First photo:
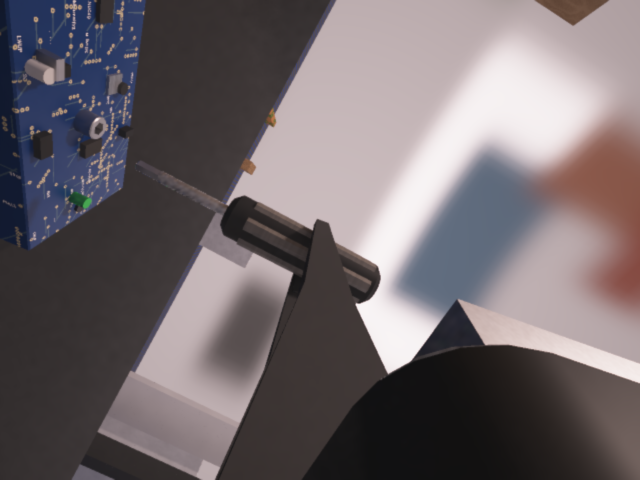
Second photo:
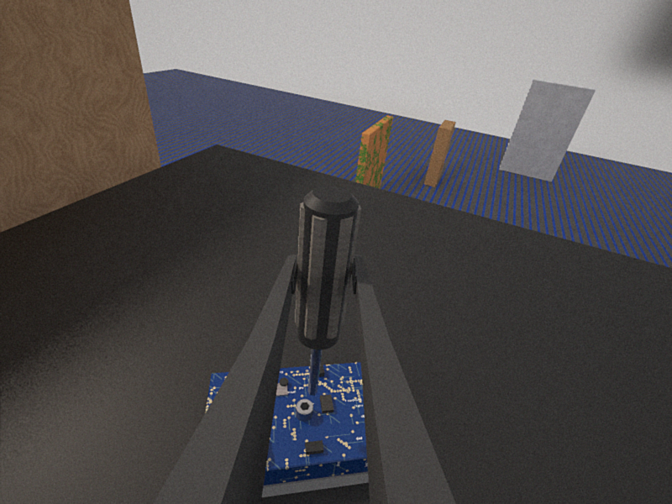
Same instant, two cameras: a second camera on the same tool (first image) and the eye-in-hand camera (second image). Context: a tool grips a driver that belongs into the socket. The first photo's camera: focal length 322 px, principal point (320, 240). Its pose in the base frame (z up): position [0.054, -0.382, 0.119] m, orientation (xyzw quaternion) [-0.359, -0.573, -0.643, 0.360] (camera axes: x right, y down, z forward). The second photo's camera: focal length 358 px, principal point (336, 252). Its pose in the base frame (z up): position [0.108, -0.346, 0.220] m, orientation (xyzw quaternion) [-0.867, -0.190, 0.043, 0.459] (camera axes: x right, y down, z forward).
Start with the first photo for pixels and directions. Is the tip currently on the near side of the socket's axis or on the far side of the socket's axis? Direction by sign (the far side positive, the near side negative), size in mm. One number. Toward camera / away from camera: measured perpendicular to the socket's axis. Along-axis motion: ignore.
-5.1
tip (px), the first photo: (138, 165)
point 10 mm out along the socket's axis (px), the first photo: (121, 140)
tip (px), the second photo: (312, 392)
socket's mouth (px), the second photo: (304, 406)
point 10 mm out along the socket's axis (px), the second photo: (305, 395)
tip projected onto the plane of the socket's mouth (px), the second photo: (310, 418)
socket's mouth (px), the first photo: (98, 128)
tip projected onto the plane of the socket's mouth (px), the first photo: (85, 139)
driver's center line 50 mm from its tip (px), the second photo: (319, 325)
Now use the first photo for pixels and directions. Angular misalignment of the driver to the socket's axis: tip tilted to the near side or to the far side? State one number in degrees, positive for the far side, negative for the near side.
+2
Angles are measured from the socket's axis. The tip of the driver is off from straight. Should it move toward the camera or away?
toward
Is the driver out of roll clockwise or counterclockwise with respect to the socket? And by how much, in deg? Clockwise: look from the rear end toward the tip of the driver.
Can't tell exactly from this view: probably between 27° clockwise and 2° counterclockwise. A closer look or another angle would help.
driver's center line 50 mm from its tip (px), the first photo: (245, 220)
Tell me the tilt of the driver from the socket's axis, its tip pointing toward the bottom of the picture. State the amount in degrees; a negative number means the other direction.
-2
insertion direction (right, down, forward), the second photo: [-0.09, 0.86, 0.51]
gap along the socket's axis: 22.6 mm
